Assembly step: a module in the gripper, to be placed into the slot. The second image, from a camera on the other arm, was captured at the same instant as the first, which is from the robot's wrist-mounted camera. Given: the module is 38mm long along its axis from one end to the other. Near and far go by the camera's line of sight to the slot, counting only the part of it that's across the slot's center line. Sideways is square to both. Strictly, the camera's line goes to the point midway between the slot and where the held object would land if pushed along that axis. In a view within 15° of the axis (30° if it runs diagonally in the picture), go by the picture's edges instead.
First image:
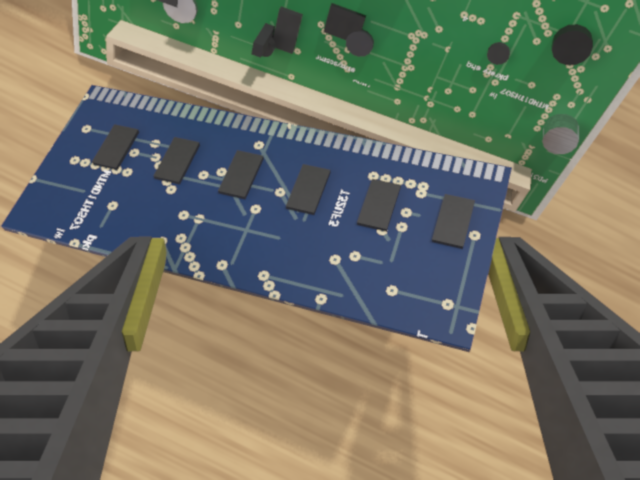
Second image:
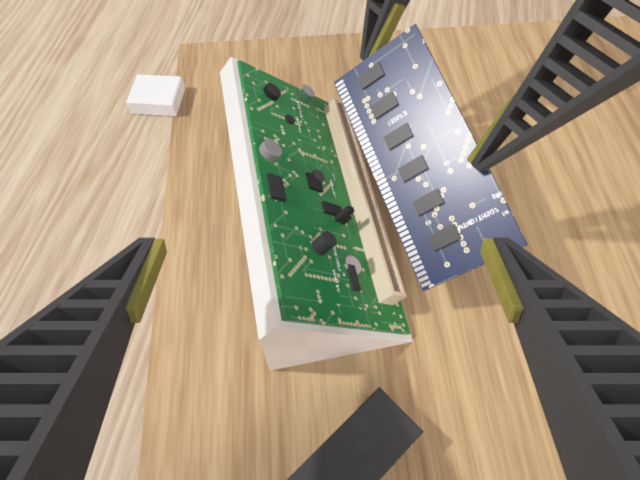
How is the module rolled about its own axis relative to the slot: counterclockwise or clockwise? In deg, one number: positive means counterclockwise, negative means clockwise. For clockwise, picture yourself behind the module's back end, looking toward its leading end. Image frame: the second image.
15
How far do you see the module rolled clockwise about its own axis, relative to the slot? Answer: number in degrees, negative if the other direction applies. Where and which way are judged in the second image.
-15
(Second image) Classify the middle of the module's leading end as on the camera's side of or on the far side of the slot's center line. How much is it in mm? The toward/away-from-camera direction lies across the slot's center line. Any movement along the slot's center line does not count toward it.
camera's side, 6.9 mm
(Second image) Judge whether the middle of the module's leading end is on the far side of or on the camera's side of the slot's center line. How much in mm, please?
camera's side, 6.9 mm
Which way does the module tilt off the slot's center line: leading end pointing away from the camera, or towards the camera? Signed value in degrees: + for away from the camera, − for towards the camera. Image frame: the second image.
-10
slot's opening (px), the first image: [314, 125]
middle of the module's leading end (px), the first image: [286, 124]
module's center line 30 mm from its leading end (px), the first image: [233, 245]
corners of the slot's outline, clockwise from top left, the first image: [114, 45], [518, 192], [510, 203], [114, 60]
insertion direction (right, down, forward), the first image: [0.26, -0.70, 0.66]
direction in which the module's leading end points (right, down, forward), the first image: [0.31, -0.83, 0.47]
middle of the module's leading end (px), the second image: [375, 180]
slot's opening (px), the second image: [366, 186]
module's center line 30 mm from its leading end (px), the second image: [446, 138]
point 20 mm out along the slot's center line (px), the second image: [401, 156]
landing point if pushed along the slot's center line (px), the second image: [360, 193]
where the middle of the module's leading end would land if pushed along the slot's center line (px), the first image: [298, 100]
